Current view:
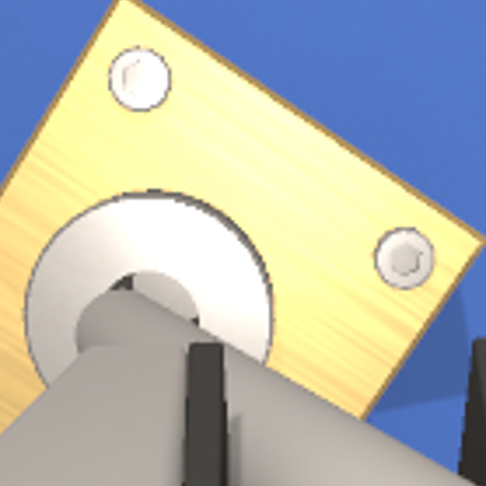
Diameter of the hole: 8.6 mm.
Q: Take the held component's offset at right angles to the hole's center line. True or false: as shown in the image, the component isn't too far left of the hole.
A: False
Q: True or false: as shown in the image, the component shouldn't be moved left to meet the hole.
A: True
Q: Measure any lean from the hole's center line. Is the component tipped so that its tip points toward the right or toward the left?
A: Its tip points toward the left.
